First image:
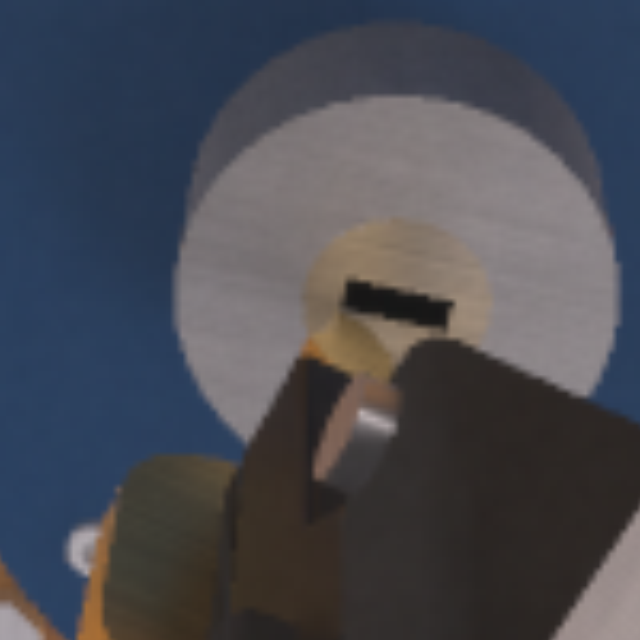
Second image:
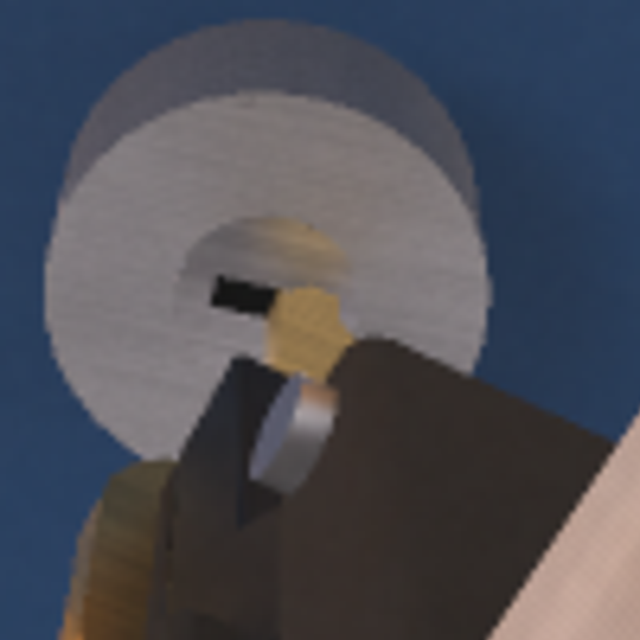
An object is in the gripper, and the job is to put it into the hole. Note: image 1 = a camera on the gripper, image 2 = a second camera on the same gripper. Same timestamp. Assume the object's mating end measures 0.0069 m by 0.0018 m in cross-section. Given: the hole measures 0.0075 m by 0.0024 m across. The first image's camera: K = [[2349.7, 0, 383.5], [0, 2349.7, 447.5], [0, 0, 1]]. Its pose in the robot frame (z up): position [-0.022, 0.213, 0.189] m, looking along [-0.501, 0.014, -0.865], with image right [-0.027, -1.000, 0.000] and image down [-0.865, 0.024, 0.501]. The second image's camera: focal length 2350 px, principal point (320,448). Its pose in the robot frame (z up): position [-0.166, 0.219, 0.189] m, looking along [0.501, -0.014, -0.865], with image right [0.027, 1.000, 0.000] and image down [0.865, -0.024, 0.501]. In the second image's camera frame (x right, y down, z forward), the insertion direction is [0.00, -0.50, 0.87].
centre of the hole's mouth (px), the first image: (396,304)
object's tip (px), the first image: (342,327)
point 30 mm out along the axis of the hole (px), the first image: (399,540)
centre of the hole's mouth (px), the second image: (266,302)
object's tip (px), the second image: (320,303)
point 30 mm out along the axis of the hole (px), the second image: (255,537)
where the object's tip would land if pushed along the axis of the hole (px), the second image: (320,291)
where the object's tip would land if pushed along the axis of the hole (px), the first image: (342,315)

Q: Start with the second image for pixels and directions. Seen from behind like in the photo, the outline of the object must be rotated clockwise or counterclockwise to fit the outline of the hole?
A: counterclockwise

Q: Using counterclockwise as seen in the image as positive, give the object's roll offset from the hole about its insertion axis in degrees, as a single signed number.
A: -13

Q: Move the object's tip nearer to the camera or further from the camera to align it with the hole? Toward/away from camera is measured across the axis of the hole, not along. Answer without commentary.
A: further

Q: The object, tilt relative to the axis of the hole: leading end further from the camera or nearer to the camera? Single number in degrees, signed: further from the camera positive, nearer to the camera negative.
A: -2

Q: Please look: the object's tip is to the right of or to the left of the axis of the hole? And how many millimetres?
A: right, 4 mm

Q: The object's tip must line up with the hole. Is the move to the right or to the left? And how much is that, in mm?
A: left, 4 mm
